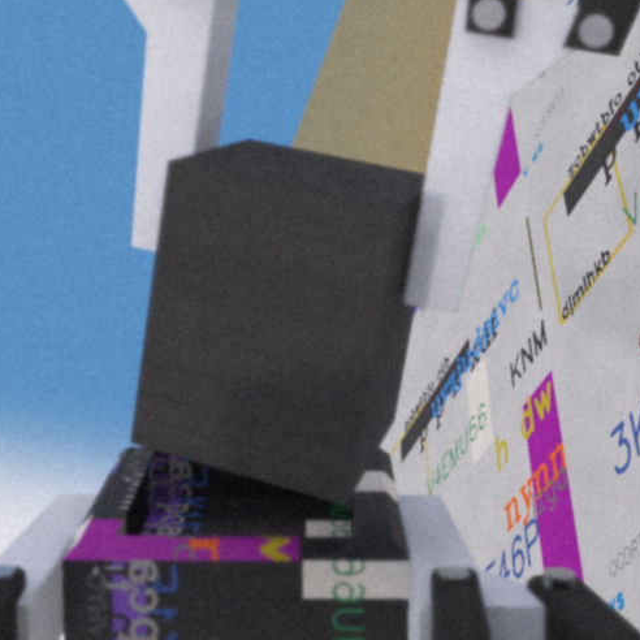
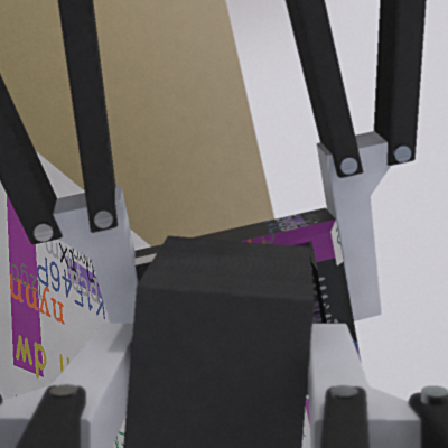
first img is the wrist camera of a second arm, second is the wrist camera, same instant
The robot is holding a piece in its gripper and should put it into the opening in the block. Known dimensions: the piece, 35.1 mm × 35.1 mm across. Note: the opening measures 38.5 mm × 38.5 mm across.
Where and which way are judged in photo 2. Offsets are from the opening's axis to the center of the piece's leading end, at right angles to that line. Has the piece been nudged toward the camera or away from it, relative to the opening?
Toward it

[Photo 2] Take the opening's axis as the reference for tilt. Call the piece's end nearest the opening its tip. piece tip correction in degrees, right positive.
-8.3

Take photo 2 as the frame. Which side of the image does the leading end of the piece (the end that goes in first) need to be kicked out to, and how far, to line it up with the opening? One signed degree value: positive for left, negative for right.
8.3°

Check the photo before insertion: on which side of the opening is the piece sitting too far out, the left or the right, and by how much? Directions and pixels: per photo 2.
The left, 4.1 mm

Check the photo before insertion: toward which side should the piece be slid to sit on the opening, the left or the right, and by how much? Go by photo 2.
The right, 4.1 mm

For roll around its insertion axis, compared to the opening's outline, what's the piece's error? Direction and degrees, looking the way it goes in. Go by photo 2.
Clockwise 15.3°

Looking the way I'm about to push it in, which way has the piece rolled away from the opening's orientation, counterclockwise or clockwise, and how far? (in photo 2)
Clockwise, 15.3°.

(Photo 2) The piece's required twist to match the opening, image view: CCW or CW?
CCW

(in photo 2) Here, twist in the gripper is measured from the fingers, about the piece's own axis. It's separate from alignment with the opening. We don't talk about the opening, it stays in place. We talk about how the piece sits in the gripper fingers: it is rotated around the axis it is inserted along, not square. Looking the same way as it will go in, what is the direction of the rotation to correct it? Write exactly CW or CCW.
CCW

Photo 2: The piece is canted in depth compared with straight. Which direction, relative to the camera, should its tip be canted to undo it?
Toward the camera
